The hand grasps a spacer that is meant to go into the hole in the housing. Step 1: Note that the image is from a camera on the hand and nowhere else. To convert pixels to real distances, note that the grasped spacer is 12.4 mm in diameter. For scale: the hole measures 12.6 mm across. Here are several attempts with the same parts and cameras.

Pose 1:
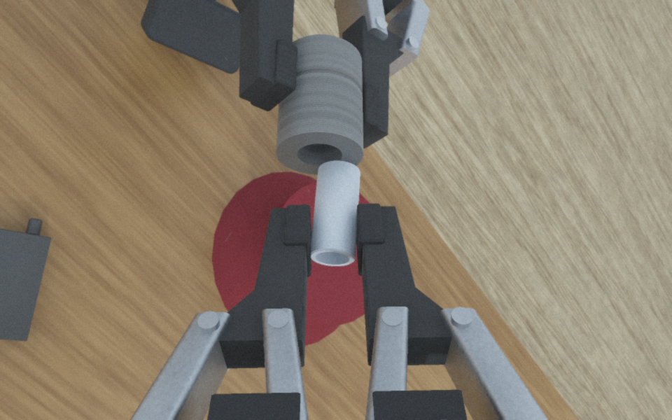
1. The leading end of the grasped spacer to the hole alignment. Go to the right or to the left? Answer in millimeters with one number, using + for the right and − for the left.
-6

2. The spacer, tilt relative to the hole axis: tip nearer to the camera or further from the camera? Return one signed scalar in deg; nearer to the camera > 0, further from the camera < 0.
-4

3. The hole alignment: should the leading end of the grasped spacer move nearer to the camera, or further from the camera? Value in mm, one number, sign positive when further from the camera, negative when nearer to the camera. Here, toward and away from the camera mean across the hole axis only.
-9

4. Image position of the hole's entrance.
(319, 155)

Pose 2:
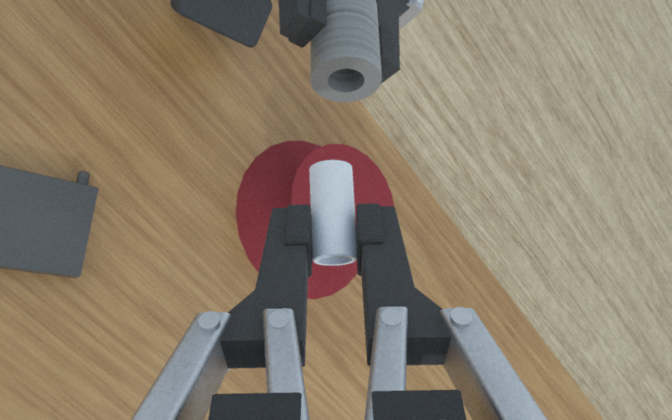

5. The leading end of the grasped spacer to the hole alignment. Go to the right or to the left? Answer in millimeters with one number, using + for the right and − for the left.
5

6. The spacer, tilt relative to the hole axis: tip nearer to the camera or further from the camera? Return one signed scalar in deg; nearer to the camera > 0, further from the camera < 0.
5

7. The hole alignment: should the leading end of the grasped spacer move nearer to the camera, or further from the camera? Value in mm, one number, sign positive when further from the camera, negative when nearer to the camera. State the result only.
11

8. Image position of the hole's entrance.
(346, 80)

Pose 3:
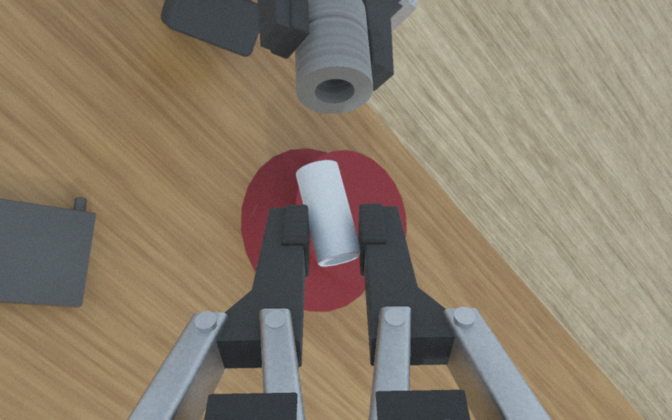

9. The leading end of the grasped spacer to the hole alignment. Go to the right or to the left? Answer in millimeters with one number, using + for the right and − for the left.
7

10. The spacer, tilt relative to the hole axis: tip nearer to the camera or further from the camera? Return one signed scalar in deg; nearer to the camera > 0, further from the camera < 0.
8

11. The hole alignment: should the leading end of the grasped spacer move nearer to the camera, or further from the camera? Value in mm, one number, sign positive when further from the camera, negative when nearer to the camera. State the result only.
3

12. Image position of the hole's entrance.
(334, 91)

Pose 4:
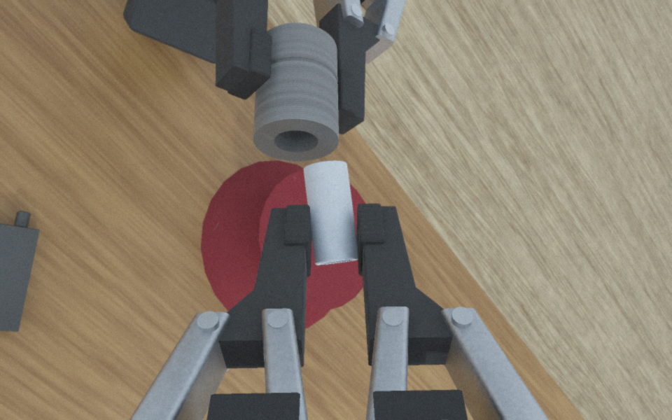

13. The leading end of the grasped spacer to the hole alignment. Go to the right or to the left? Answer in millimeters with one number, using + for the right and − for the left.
-8

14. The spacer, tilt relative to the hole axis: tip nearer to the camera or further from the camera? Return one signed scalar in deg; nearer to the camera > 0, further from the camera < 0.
13

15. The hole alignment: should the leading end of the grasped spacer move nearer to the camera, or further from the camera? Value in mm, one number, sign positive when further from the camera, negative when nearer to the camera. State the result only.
-2

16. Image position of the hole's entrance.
(296, 141)

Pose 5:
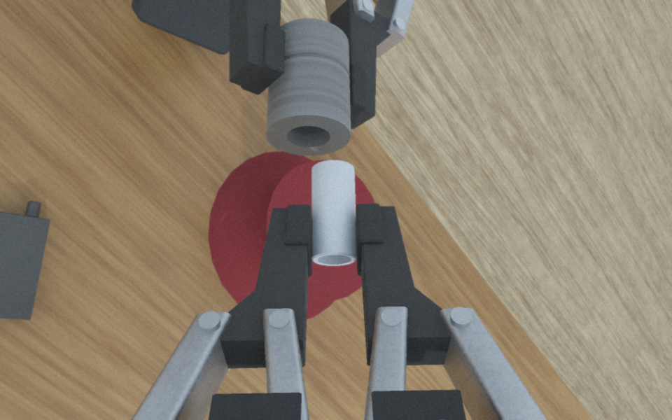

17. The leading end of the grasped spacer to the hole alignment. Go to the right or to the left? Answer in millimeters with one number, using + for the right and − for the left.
-7

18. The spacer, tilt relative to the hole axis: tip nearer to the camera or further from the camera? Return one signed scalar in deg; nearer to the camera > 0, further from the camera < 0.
-1

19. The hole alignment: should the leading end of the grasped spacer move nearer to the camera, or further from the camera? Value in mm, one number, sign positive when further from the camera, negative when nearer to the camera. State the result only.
-4

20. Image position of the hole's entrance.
(308, 136)

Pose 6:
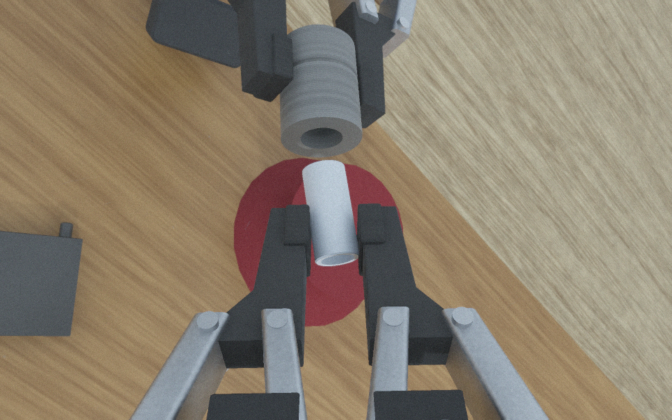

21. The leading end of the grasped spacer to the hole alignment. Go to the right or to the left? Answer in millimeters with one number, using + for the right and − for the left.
0

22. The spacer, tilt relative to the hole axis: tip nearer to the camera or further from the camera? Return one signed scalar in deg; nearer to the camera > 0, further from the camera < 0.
1

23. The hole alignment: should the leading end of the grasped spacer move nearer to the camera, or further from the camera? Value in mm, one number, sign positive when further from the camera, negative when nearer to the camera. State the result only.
0

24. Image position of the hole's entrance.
(321, 138)

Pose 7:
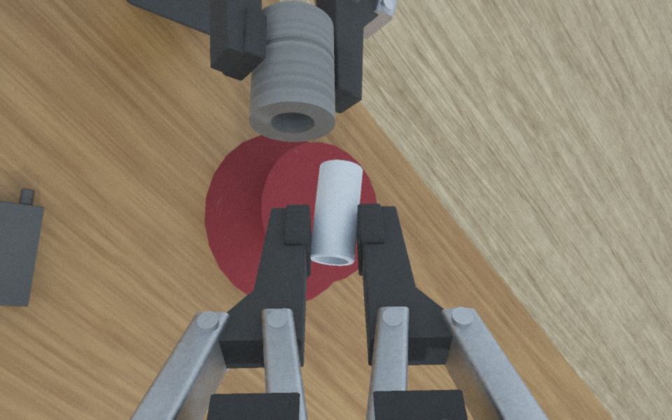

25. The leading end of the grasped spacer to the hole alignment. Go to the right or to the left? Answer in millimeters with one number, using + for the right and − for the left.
-14

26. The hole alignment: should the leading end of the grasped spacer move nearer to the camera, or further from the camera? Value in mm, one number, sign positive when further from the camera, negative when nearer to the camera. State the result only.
-6

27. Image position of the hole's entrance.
(292, 123)

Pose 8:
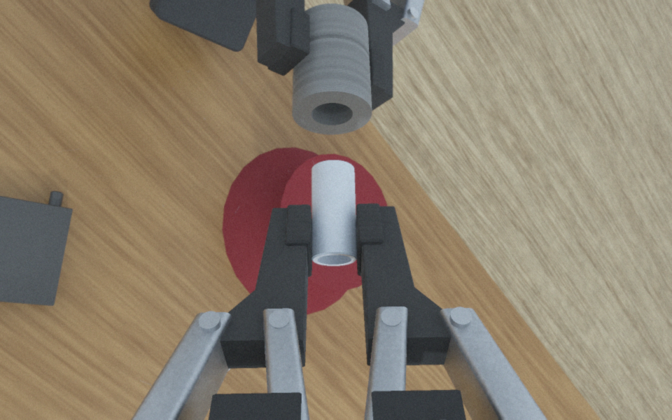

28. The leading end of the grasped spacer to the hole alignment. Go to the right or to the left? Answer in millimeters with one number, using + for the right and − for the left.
0

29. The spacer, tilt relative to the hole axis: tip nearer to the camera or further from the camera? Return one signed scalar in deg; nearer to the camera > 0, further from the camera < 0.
0

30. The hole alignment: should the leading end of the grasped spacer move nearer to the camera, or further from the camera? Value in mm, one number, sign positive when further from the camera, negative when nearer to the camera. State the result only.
0

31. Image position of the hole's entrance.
(332, 114)
